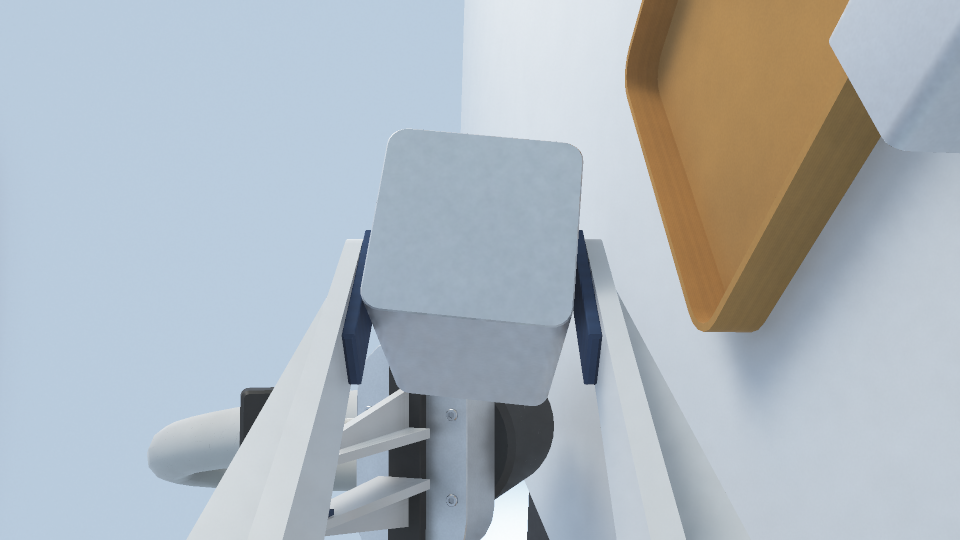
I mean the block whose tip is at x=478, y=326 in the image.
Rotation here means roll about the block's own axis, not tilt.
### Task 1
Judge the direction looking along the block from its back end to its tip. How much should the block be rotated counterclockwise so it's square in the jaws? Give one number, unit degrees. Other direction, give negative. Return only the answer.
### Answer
6.1
